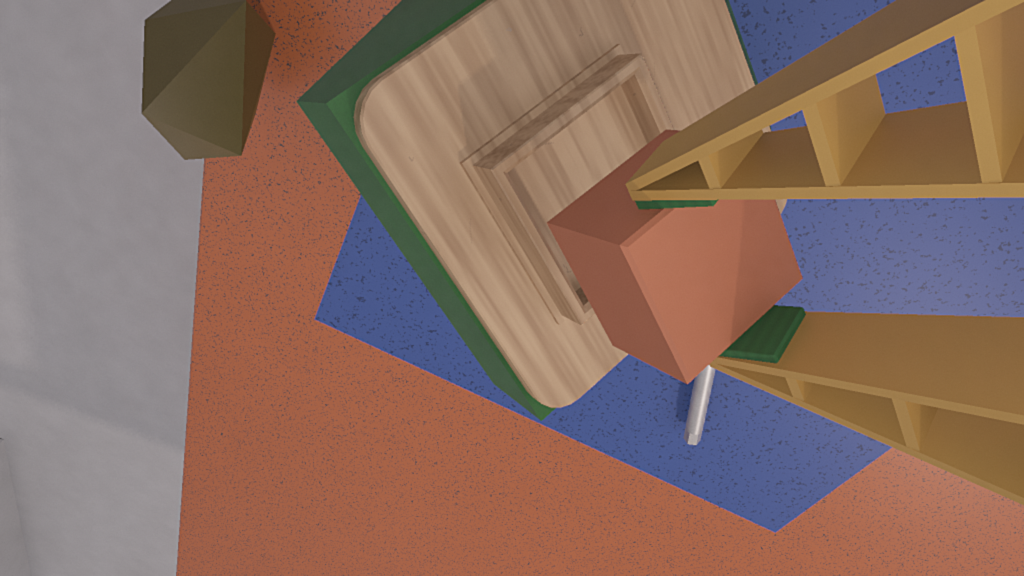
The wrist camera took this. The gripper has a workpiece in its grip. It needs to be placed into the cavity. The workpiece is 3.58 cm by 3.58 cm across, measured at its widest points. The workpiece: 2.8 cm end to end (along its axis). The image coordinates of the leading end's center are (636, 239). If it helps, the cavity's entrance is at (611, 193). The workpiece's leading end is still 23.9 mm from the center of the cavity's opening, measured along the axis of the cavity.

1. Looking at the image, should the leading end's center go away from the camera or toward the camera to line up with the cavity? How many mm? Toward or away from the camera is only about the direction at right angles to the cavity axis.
away, 8 mm
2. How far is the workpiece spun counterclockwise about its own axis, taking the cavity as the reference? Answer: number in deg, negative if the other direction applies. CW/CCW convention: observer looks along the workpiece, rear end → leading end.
-1.1
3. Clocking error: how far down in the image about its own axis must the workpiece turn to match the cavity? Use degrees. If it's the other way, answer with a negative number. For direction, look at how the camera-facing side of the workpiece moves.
1.1
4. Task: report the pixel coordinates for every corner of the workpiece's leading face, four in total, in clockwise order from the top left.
(549, 222), (661, 134), (711, 253), (611, 339)
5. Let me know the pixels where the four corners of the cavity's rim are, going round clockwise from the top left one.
(510, 173), (637, 74), (697, 210), (586, 307)
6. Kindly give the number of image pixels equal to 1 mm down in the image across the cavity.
3.9
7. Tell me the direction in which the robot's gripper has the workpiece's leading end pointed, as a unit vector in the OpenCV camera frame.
[-0.47, -0.24, 0.85]
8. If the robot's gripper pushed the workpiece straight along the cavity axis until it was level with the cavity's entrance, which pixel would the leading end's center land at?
(579, 222)
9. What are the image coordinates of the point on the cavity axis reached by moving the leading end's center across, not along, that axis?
(671, 206)
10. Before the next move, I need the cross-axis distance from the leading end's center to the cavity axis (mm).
12 mm
